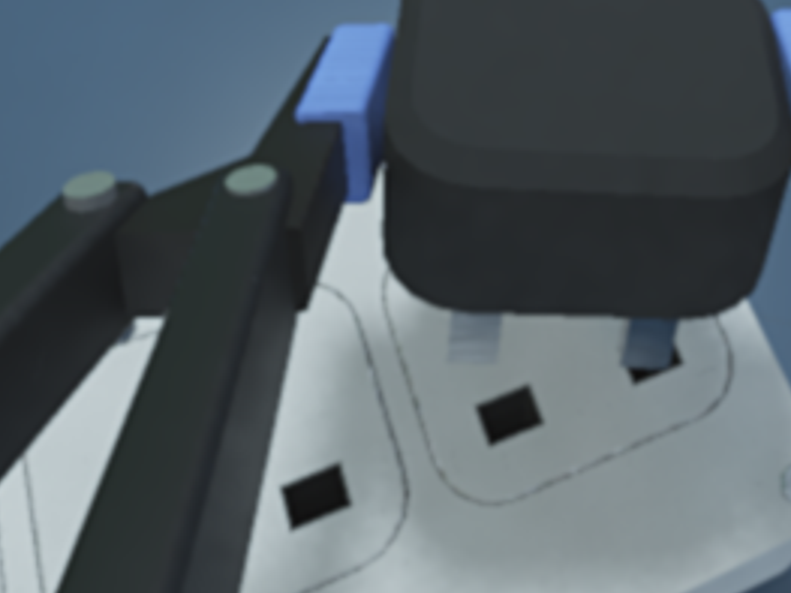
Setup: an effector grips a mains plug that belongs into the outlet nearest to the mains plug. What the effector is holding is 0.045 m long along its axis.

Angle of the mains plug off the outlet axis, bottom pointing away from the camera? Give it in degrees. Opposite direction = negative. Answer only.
-16
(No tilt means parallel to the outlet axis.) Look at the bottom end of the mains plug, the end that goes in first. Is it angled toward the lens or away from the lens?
toward
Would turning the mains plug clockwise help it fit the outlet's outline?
No.
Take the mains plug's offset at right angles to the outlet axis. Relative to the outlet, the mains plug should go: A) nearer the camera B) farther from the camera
B
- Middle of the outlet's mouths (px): (556, 323)
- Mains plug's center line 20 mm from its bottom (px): (572, 190)
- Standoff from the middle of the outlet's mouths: 17.7 mm
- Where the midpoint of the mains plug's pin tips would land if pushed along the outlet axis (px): (548, 340)
